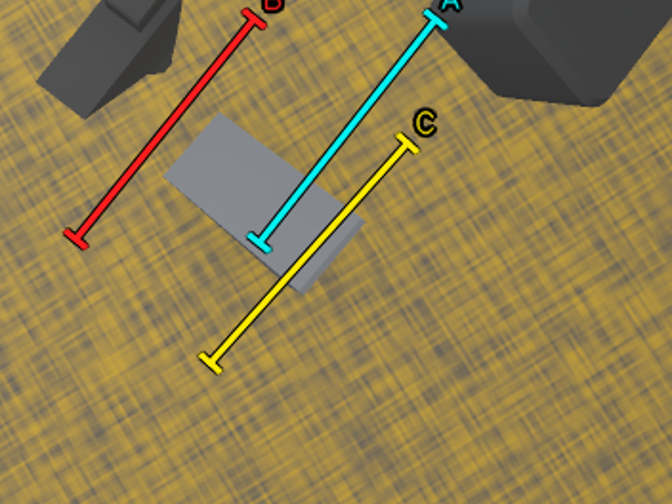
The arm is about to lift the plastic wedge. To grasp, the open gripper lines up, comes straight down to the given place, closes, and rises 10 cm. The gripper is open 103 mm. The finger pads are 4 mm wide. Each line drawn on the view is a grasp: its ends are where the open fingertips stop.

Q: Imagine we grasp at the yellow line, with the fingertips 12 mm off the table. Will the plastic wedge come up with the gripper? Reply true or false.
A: true
